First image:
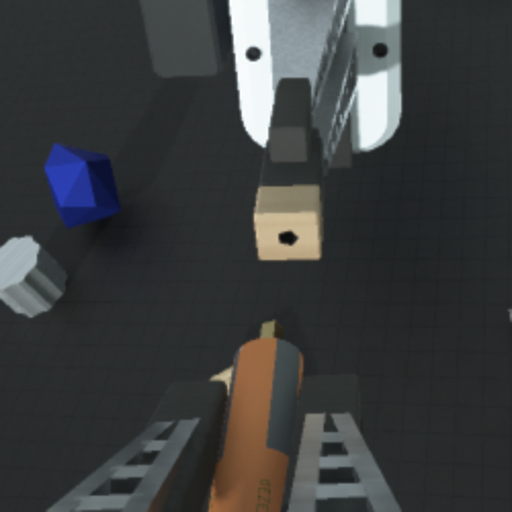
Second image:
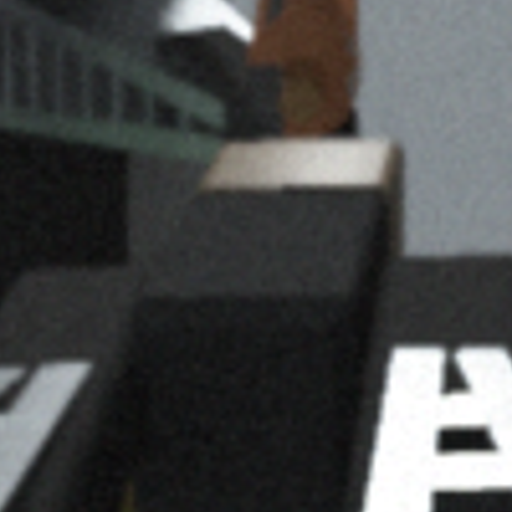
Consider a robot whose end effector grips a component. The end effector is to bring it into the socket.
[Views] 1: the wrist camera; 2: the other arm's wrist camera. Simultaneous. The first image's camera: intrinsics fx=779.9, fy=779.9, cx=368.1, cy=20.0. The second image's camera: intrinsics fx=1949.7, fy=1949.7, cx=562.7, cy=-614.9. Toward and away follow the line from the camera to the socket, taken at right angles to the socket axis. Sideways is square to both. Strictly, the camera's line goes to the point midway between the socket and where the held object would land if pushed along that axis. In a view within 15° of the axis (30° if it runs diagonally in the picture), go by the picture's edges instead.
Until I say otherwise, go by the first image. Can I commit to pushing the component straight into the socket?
Not yet. Tilt the component's tail end 8.1 deg away from the camera, pivoting on its tip. Move the component 1 mm right and 5 mm away from the camera. Then guide it straight in.
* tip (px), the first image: (272, 328)
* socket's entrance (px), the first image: (288, 238)
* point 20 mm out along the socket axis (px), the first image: (278, 326)
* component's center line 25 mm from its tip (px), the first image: (256, 471)
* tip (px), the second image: (301, 102)
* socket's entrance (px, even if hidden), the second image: (313, 234)
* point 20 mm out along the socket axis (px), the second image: (355, 125)
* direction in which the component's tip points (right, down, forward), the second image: [0.11, -0.06, -0.99]
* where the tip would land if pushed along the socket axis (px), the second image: (240, 230)
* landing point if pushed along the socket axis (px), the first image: (284, 219)
